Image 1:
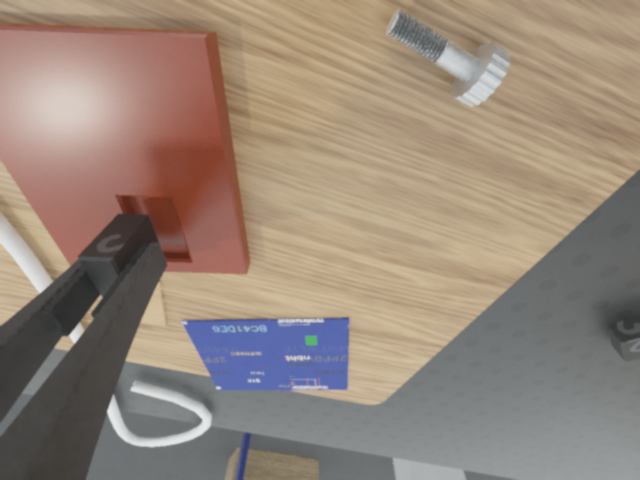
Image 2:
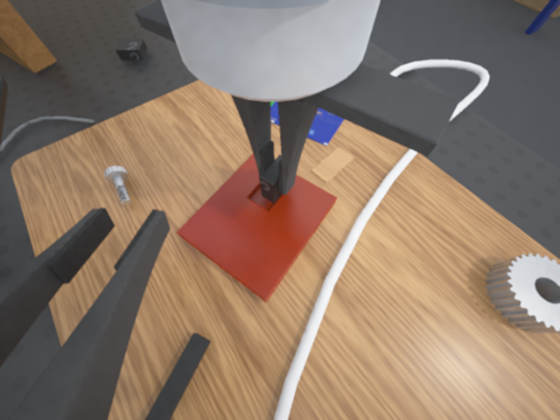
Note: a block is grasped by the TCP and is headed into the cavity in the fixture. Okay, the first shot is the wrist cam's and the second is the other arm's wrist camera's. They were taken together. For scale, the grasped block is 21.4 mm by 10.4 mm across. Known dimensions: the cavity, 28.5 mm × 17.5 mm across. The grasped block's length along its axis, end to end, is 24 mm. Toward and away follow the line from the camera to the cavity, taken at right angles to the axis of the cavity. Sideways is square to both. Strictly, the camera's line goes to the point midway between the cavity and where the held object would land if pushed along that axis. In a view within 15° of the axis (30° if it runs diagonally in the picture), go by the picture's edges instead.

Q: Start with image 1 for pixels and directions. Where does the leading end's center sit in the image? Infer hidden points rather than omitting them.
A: (144, 236)
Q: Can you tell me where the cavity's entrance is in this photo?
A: (157, 231)
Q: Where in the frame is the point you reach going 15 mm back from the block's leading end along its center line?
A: (123, 264)
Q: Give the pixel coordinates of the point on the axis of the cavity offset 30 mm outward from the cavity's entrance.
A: (113, 292)
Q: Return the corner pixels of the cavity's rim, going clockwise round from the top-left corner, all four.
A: (118, 197), (170, 199), (189, 260), (145, 259)
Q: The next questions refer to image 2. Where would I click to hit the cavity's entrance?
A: (270, 189)
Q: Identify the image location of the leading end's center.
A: (276, 189)
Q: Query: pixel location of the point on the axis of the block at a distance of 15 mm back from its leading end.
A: (276, 177)
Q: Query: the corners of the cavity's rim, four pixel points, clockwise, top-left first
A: (272, 169), (291, 181), (268, 210), (248, 197)
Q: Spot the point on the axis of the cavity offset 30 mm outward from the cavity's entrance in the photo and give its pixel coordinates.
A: (268, 162)
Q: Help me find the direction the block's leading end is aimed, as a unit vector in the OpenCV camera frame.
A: [0.01, 0.46, 0.89]
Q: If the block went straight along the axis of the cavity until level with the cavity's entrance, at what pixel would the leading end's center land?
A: (276, 190)
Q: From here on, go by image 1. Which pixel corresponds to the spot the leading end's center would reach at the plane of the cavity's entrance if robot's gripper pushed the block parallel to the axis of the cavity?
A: (146, 234)
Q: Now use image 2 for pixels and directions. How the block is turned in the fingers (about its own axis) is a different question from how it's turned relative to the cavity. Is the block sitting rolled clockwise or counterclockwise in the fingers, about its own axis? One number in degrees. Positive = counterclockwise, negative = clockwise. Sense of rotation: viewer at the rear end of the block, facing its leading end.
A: -0.6
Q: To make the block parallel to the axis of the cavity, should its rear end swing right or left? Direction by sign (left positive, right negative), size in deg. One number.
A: 0.0
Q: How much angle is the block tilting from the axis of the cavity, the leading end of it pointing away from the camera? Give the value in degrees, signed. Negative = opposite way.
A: 0.0
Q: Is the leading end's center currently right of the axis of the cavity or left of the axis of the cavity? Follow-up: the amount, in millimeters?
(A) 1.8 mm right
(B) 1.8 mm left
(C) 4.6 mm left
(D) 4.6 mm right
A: D
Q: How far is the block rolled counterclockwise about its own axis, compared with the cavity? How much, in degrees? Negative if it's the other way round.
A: -0.2
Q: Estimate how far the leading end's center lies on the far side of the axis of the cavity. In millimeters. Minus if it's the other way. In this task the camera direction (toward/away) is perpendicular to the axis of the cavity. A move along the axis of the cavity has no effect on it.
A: -1.6
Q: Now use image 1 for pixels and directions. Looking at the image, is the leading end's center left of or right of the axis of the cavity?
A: left
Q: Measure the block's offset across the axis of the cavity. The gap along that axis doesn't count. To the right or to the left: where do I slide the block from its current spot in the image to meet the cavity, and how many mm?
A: To the right, 2.4 mm
